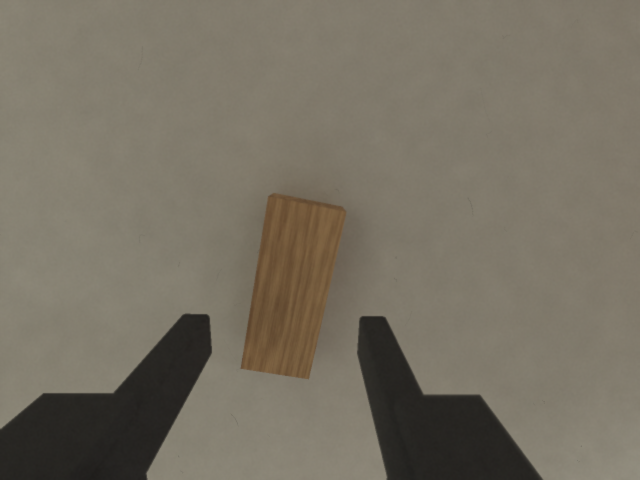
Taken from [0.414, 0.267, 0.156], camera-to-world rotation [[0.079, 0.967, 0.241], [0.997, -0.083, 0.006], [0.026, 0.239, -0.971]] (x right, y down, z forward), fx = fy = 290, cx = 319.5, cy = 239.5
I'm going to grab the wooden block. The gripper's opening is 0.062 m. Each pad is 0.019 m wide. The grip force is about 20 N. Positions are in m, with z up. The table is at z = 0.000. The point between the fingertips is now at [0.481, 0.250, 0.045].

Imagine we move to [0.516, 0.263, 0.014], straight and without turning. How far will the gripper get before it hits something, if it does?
About 0.040 m

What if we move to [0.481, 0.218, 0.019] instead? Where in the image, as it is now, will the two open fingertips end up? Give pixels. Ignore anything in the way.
[166, 311] and [288, 312]
